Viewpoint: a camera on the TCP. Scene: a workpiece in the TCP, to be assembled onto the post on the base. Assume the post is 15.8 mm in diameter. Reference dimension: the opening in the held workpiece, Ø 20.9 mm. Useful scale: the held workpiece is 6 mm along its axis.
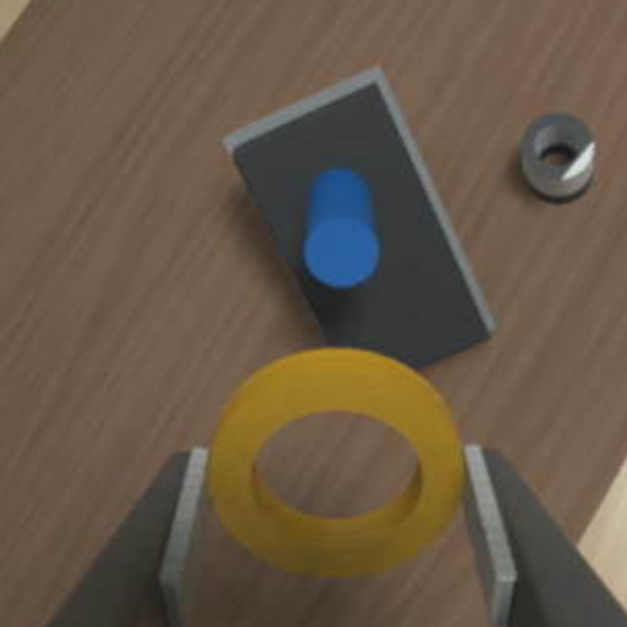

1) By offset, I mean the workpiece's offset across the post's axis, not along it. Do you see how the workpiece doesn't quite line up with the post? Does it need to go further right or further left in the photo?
It needs to go further right.
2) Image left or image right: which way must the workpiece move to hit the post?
Image right
